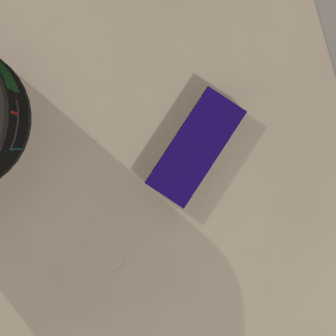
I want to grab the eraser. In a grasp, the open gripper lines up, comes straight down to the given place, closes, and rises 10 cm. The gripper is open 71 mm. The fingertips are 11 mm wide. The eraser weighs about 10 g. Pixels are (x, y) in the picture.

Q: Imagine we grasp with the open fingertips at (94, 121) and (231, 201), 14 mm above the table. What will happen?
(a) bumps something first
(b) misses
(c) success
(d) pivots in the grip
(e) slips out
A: b
